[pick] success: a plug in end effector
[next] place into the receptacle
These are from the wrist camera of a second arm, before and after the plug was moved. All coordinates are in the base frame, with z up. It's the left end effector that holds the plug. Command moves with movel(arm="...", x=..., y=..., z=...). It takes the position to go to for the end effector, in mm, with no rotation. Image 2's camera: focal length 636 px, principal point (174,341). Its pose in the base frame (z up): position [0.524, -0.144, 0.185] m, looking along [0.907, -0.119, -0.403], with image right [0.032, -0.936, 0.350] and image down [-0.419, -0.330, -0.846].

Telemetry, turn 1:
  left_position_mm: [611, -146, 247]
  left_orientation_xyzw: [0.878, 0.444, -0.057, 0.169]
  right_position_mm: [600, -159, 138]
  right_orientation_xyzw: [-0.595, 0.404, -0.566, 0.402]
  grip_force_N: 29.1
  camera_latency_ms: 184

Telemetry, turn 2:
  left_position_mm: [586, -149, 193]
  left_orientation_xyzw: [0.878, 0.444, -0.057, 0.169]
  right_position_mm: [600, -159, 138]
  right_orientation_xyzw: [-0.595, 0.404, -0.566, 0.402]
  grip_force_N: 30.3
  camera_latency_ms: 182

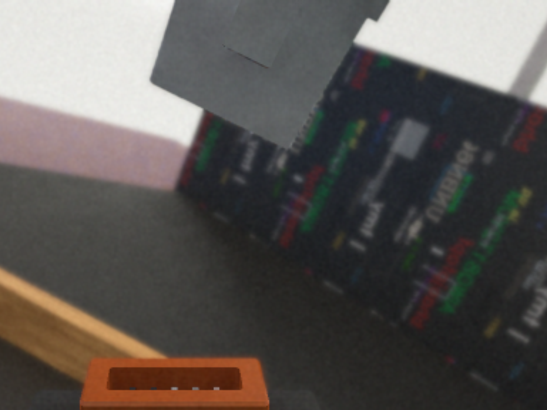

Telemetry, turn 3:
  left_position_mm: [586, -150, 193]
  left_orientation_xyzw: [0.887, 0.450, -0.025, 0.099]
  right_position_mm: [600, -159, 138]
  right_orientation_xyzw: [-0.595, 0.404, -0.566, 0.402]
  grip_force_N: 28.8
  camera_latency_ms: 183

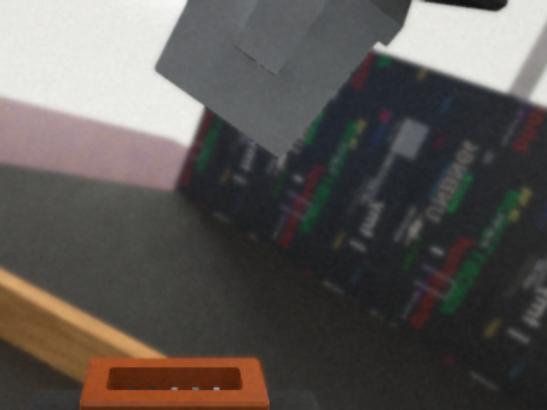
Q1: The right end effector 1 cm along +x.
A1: movel(arm="right", x=610, y=-159, z=138)
